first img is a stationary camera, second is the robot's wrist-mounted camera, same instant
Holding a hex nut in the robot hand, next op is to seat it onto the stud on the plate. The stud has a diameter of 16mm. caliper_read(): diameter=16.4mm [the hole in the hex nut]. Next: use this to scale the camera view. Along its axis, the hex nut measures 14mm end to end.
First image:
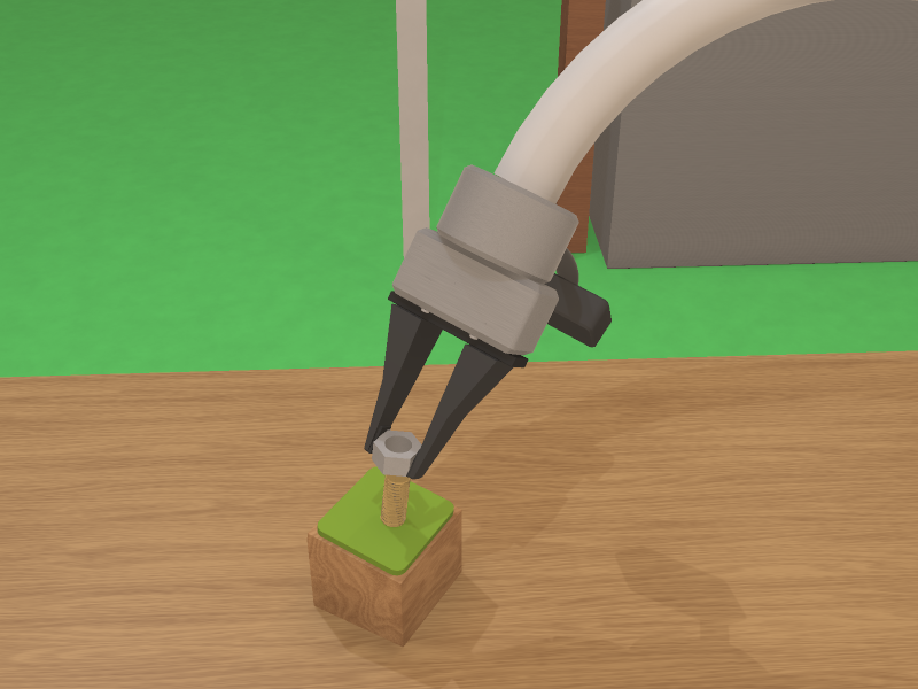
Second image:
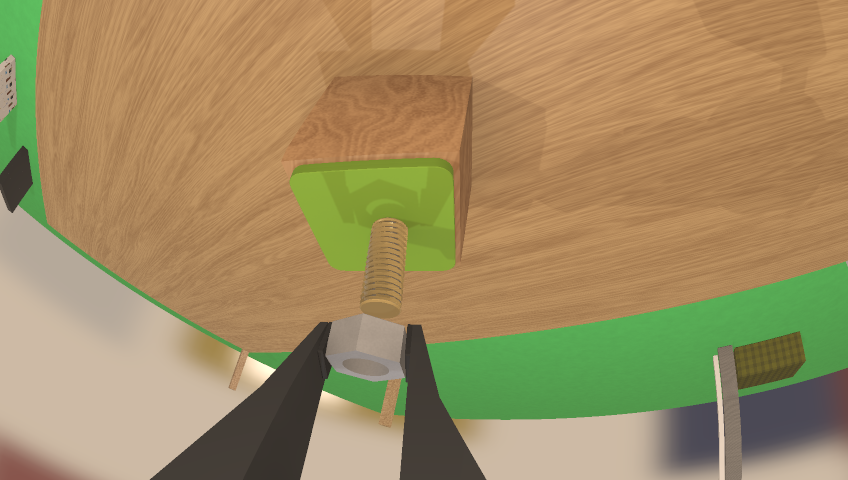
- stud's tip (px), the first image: (398, 474)
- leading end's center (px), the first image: (396, 462)
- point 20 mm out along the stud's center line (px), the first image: (400, 450)
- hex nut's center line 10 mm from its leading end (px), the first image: (397, 449)
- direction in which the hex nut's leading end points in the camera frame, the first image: [-0.12, 0.84, 0.53]
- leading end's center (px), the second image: (371, 332)
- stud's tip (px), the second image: (380, 310)
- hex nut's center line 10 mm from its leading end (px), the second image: (367, 358)
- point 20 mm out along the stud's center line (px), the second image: (374, 362)
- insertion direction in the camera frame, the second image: [0.05, -0.82, 0.57]
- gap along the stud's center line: 9.0 mm
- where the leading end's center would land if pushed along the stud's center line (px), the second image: (374, 310)
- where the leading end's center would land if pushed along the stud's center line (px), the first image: (395, 472)
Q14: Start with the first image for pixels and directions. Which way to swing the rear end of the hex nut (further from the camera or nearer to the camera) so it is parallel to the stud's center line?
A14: nearer
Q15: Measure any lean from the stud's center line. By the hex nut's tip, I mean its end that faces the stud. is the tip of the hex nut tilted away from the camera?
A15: no
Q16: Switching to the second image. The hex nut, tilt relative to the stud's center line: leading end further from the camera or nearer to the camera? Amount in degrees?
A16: further, 4°
